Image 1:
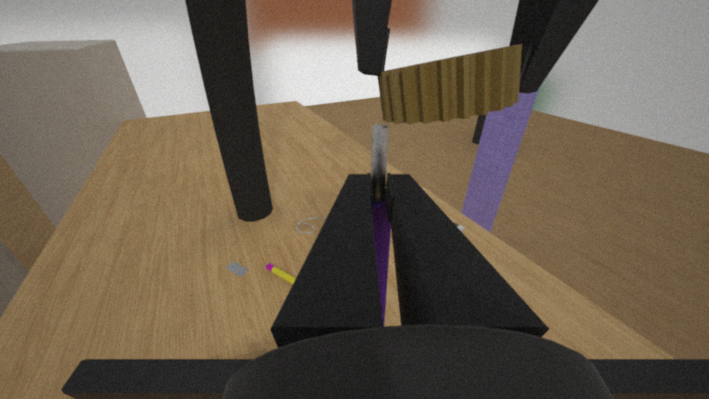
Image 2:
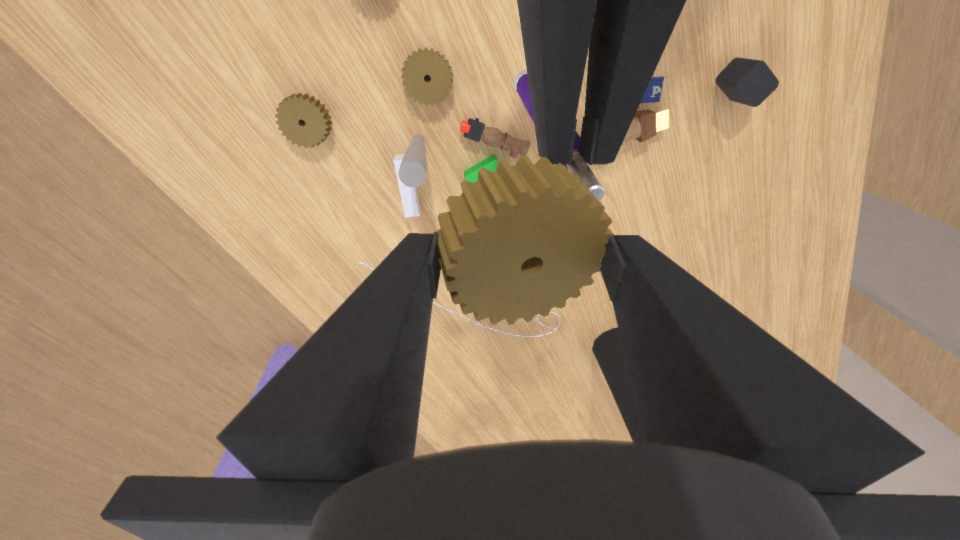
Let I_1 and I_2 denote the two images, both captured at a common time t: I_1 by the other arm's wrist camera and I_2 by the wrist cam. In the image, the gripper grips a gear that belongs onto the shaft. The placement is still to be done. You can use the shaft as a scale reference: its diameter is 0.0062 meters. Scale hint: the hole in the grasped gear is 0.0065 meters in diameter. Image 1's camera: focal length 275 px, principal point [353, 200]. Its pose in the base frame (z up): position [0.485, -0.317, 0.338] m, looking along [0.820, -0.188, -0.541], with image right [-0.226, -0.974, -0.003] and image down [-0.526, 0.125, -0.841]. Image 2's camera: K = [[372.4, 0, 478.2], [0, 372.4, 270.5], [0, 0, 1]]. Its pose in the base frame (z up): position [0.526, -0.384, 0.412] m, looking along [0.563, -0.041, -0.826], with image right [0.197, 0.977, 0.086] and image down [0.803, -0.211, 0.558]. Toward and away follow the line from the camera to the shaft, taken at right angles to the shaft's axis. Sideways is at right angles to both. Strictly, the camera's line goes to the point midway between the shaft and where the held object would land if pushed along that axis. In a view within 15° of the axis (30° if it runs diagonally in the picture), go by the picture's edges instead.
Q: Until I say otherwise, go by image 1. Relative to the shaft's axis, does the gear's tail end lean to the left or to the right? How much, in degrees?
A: left, 10°
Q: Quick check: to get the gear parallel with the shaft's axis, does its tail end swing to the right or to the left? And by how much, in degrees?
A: right, 10°
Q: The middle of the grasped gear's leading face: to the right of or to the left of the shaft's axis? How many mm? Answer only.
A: right, 23.3 mm
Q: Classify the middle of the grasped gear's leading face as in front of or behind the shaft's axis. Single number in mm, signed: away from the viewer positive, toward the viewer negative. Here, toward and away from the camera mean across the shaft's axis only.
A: 14.6
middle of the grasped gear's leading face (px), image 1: [445, 108]
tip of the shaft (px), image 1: [380, 125]
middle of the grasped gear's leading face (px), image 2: [512, 230]
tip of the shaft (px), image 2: [595, 195]
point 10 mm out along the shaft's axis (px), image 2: [606, 212]
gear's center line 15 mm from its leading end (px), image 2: [529, 260]
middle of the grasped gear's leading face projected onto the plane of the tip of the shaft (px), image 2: [510, 222]
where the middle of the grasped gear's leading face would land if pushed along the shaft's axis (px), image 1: [443, 120]
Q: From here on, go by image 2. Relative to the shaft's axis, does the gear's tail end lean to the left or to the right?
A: right
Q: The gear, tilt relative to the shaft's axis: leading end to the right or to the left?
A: left
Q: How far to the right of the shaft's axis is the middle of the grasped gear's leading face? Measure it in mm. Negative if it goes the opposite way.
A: -27.2
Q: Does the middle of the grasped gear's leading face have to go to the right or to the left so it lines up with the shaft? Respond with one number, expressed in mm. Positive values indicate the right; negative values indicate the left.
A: 27.2
